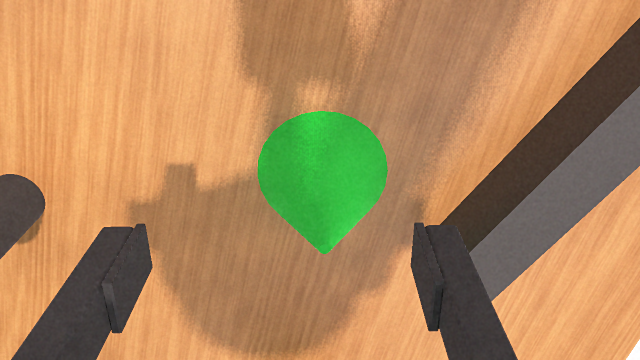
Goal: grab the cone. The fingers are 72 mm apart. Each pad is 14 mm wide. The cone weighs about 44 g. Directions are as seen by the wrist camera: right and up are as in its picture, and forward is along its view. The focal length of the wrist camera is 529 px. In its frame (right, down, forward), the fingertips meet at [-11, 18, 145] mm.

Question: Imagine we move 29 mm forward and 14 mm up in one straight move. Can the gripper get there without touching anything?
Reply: Yes.
